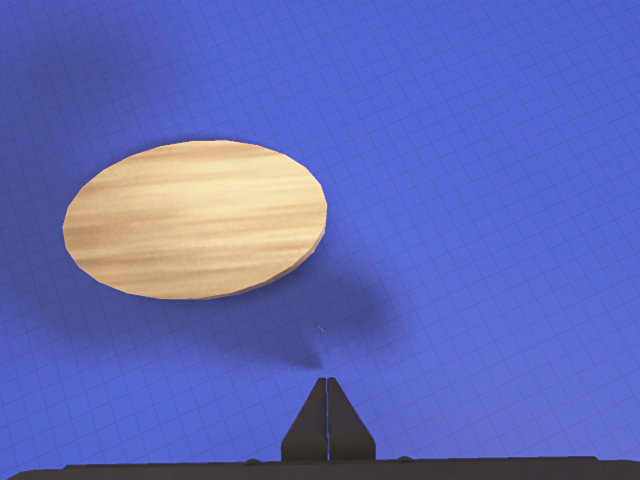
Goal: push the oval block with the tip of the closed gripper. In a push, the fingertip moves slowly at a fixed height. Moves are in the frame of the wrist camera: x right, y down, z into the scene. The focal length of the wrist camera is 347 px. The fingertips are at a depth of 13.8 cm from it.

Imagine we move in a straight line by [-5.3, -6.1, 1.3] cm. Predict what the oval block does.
It slides along with almost no turn.

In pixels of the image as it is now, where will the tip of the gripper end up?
[203, 228]

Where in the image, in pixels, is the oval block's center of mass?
[200, 220]

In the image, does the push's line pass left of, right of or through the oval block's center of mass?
Through it

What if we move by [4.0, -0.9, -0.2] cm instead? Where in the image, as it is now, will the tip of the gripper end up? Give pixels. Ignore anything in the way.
[429, 360]

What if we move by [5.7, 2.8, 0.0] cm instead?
[470, 452]

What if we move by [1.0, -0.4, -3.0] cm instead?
[362, 407]

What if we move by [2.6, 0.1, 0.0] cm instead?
[392, 384]
